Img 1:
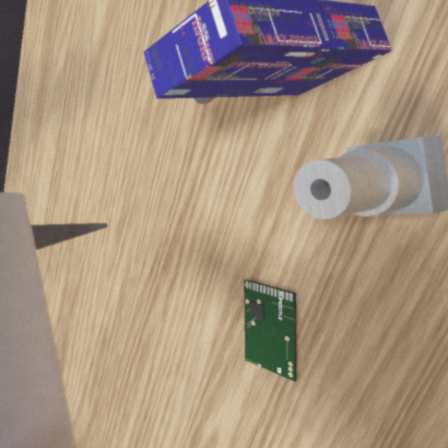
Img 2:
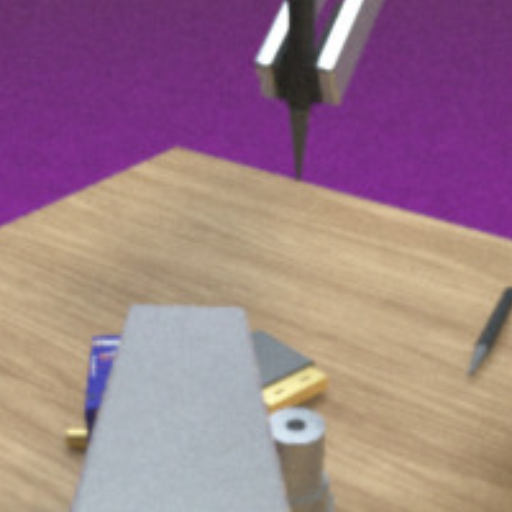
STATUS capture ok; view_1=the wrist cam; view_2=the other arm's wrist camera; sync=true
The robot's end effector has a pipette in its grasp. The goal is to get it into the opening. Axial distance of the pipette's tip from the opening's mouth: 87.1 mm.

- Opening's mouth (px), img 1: [320, 189]
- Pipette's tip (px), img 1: [106, 225]
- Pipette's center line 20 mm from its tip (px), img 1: [36, 237]
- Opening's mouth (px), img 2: [295, 425]
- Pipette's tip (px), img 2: [298, 181]
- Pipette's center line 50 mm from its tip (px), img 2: [301, 6]
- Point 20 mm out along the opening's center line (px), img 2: [296, 374]
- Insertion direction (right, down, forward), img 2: [0.01, 0.87, 0.48]
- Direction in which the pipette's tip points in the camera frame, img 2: [0.00, 0.87, 0.49]
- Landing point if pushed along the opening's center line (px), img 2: [295, 425]
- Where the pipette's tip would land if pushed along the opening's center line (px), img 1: [320, 189]
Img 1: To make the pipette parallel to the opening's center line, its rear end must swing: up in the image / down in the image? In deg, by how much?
0 degrees
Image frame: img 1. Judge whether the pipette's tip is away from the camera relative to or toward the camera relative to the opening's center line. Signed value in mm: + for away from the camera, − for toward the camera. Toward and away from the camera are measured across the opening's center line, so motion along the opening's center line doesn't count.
+0.1
